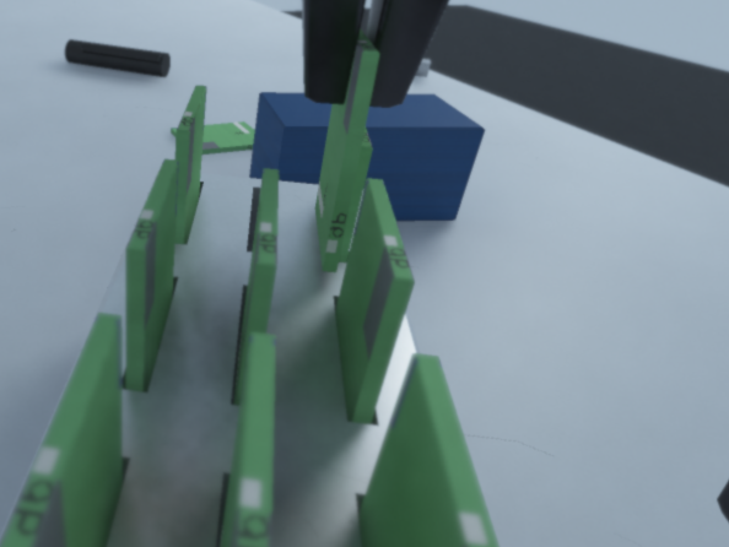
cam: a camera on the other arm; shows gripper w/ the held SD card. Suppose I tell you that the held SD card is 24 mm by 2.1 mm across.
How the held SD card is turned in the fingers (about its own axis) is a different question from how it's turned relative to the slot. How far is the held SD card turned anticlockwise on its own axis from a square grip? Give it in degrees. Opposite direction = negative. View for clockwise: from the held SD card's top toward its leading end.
0.0
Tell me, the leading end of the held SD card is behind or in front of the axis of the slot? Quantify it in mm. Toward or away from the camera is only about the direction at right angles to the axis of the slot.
In front, 5.8 mm
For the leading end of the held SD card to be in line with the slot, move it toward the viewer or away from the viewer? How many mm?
Away, 5.8 mm
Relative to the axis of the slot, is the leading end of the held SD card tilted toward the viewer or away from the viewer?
Toward
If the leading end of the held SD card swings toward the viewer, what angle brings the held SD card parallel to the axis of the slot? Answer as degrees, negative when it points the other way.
-3.2
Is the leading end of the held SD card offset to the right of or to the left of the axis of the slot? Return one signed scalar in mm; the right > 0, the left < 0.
11.5
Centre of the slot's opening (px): (259, 217)
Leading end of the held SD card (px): (324, 238)
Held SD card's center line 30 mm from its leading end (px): (358, 51)
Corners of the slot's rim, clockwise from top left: (253, 186), (271, 188), (268, 254), (246, 251)
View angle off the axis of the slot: 62.8°
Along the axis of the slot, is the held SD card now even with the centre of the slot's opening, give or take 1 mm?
Yes
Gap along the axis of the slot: 0.8 mm
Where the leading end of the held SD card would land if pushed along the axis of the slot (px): (323, 242)
